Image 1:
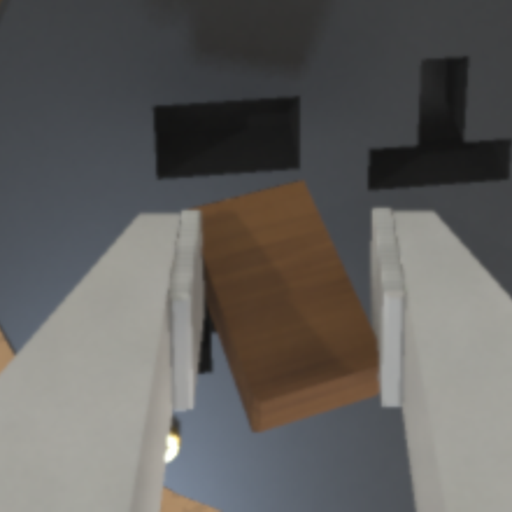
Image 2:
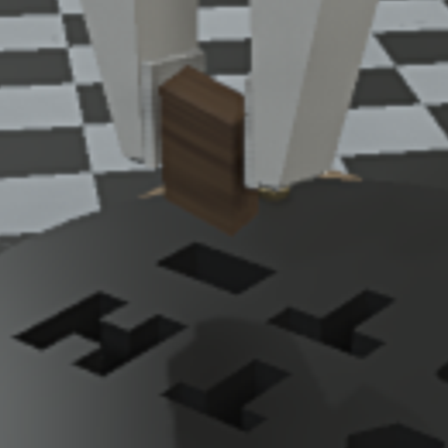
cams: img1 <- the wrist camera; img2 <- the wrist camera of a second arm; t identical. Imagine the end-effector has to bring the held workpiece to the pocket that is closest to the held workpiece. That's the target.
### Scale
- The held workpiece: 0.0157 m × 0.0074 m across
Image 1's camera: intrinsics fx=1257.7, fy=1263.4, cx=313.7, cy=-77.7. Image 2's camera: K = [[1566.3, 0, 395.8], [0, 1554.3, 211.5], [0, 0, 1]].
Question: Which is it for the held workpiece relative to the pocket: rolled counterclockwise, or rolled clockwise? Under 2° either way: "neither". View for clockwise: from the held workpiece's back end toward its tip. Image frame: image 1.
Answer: neither

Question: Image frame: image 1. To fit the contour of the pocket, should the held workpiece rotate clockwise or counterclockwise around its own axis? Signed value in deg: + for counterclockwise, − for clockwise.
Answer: -1

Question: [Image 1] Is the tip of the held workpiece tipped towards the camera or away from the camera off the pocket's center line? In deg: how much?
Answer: Towards, 16°

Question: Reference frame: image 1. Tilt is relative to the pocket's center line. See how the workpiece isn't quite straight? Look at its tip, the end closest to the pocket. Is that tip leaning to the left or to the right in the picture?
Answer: Left

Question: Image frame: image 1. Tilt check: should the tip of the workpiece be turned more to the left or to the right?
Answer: right

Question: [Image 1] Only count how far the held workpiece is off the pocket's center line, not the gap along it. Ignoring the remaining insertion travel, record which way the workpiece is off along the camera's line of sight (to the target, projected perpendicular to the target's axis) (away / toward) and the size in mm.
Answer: Away, 2.5 mm

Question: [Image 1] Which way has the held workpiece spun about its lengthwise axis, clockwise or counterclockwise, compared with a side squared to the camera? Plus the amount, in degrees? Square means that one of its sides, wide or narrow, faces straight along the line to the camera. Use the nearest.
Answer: Clockwise, 15°

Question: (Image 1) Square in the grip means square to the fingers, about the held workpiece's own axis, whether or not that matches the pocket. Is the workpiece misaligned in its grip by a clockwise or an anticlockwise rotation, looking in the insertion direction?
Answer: Clockwise

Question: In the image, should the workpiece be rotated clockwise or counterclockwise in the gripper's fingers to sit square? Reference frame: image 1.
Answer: counterclockwise

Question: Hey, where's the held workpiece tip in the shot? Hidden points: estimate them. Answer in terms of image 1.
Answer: (243, 210)

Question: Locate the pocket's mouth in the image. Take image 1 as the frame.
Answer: (227, 138)

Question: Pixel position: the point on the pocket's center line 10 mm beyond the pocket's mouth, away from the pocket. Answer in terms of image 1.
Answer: (233, 179)

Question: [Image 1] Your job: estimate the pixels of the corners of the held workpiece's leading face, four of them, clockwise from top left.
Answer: (190, 208), (296, 181), (294, 211), (190, 239)

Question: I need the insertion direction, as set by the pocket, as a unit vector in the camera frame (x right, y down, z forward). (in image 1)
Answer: [-0.13, -0.39, 0.91]

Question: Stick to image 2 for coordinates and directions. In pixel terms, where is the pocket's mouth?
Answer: (215, 267)

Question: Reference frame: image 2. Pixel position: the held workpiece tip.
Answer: (210, 208)

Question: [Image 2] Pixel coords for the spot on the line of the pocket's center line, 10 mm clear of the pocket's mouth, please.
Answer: (215, 219)

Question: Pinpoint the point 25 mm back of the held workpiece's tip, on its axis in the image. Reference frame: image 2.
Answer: (209, 105)

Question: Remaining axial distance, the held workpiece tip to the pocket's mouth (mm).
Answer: 13.4 mm

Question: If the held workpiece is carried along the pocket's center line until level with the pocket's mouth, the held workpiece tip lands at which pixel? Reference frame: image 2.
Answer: (211, 274)

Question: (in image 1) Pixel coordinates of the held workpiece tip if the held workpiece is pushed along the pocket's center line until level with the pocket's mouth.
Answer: (235, 152)

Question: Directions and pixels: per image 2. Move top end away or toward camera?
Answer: away

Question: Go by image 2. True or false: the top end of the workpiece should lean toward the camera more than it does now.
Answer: False
